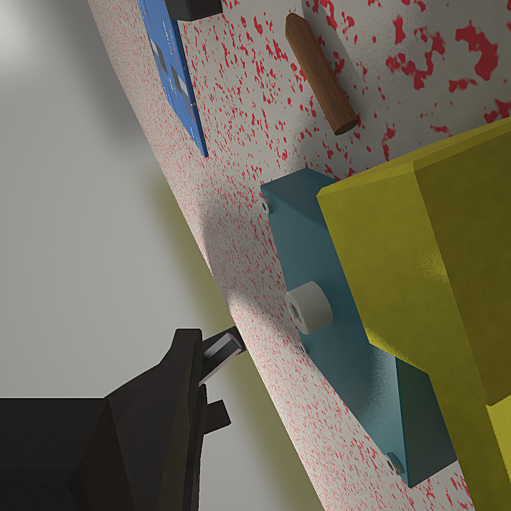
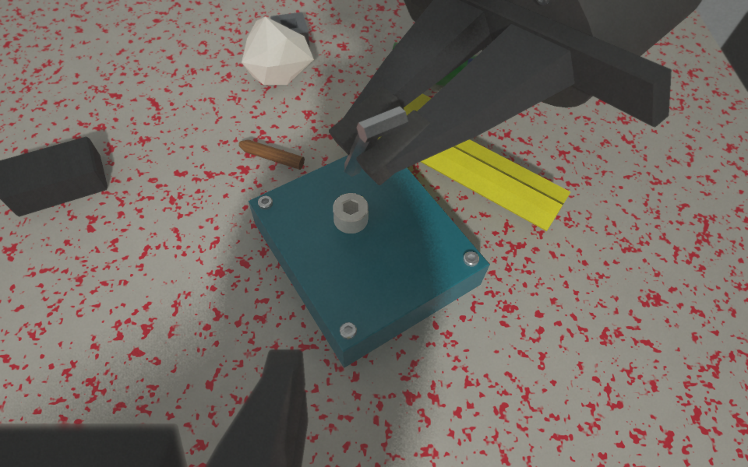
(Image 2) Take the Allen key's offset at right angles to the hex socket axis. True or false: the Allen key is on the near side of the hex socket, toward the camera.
False
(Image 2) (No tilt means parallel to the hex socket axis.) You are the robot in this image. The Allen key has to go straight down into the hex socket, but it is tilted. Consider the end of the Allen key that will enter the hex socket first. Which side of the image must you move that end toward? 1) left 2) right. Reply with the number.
2
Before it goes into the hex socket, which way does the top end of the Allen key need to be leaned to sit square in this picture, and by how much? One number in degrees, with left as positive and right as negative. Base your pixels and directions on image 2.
10°
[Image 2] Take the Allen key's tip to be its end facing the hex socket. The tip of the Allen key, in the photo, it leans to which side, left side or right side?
left
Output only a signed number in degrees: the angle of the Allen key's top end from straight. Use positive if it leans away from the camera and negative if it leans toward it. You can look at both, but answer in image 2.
-18
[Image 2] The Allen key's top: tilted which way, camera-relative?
Toward the camera.
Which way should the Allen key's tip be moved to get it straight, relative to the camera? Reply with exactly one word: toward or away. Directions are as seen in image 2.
toward
